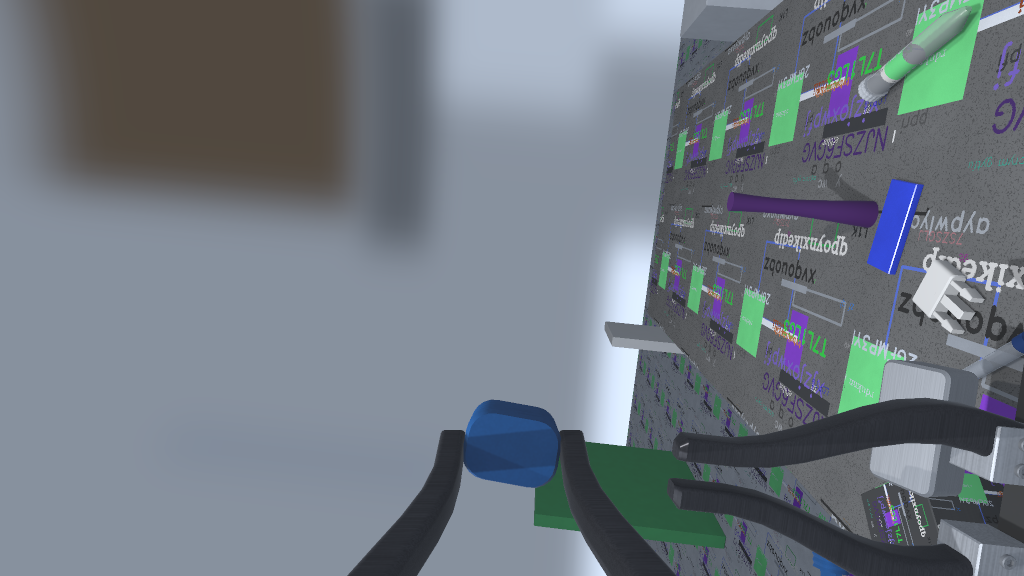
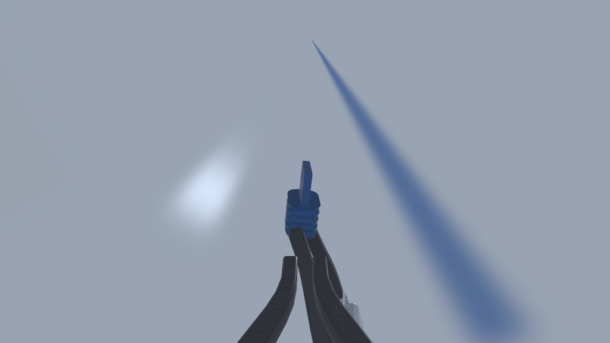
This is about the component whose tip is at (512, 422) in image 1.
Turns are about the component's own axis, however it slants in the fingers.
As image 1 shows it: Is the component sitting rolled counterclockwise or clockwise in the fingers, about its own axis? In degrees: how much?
clockwise, 10 degrees
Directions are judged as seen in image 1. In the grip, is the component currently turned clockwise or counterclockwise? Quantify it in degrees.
clockwise, 10 degrees
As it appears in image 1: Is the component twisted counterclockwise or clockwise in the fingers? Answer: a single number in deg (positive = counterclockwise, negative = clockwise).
-10
